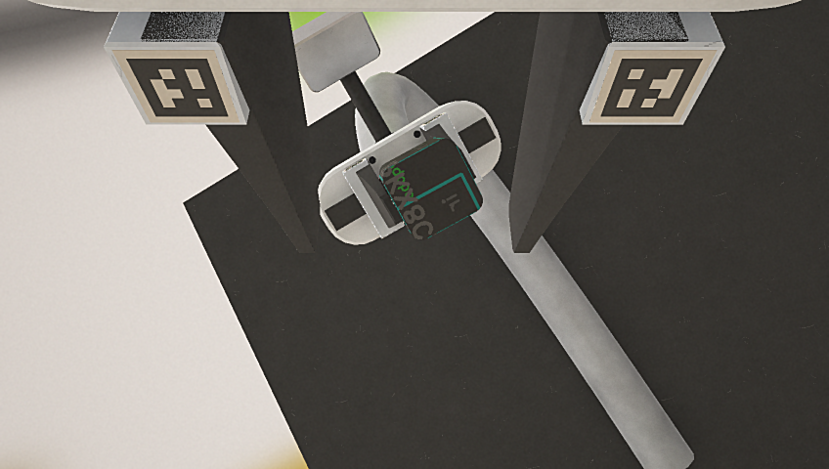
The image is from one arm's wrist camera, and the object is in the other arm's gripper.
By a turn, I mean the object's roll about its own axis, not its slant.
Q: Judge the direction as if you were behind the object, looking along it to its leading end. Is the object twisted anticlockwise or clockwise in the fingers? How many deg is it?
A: Anticlockwise, 1.7 degrees

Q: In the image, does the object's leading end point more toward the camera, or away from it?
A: Toward

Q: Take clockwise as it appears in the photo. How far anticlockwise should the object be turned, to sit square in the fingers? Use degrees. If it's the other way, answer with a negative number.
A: 1.7

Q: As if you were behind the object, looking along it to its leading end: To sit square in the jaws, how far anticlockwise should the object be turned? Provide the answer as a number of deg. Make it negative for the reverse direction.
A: -1.7
